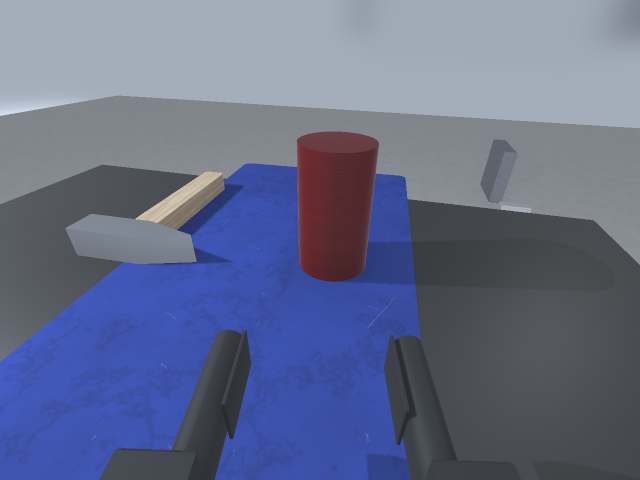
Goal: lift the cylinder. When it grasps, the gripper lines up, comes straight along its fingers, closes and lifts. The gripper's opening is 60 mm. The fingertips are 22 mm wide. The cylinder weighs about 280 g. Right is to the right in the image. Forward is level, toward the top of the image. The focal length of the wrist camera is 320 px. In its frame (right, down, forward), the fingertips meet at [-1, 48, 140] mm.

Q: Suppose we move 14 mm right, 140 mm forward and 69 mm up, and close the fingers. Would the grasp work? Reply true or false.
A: false
